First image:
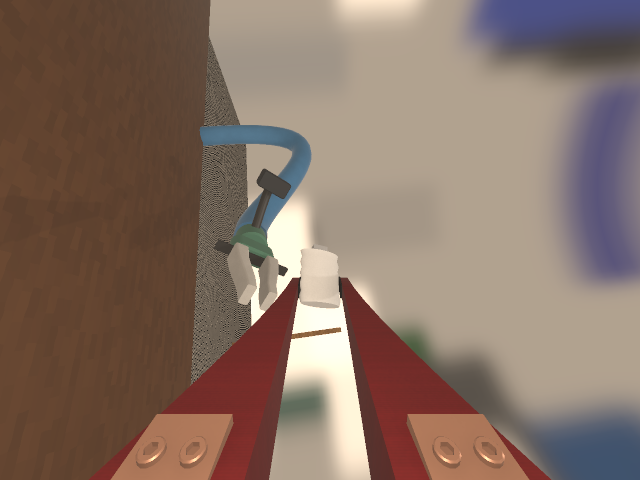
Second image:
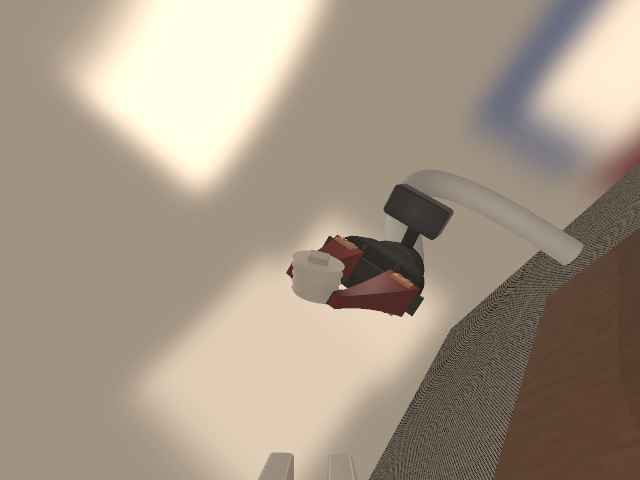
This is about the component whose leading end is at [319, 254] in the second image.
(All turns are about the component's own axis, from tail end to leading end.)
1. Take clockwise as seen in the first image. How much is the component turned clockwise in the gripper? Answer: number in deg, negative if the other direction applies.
+25
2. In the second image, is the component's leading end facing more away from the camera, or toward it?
Toward
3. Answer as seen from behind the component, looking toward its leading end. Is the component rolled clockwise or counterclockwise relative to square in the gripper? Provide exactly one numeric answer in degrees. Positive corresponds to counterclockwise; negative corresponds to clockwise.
-25
